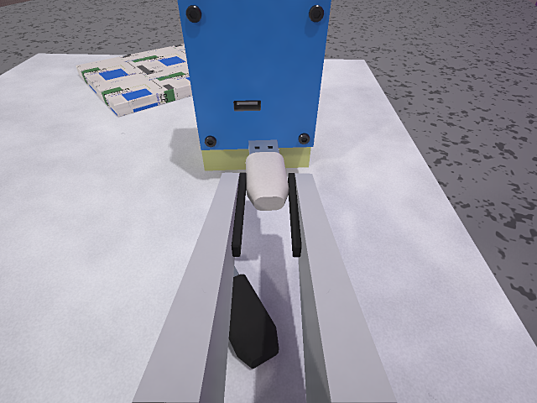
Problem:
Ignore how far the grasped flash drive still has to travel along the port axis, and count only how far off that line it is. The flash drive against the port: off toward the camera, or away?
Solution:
away
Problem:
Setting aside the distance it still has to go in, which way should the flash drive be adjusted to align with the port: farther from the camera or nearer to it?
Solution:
Nearer
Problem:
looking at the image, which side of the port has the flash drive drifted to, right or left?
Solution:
right
